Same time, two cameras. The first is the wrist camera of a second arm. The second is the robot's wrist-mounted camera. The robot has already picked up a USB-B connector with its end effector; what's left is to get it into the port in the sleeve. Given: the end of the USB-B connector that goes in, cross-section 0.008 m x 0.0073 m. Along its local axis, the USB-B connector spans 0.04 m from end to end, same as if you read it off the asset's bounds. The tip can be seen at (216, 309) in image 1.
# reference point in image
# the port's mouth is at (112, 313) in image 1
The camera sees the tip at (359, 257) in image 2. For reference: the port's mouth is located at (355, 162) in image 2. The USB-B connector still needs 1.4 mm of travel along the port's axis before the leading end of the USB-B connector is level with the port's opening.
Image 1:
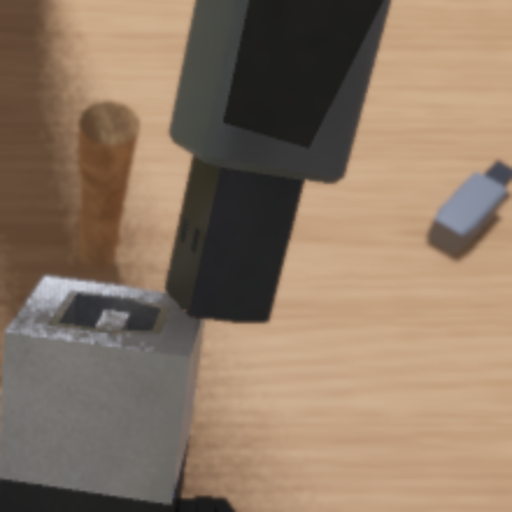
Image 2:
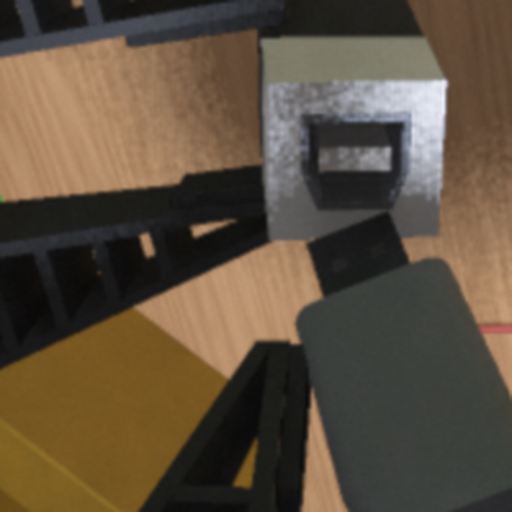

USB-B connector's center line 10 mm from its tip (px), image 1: (245, 187)
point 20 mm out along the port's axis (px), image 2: (381, 261)
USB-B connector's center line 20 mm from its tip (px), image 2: (406, 385)
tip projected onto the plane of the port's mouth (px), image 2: (357, 250)
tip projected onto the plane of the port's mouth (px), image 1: (214, 326)
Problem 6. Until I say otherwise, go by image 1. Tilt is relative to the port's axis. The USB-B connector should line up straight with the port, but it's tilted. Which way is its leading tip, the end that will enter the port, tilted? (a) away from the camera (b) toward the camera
b
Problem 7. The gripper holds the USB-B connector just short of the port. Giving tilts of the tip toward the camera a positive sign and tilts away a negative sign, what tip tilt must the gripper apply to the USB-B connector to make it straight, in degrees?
-4.8°
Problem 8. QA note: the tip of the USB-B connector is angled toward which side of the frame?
Left
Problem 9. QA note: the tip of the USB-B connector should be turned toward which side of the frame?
Right
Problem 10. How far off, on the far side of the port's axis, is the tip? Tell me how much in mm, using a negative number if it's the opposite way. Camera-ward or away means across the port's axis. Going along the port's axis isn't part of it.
0
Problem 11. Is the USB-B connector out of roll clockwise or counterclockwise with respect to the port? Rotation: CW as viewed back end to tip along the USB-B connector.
counterclockwise
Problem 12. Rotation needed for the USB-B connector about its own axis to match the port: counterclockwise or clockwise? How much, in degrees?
20.3° clockwise
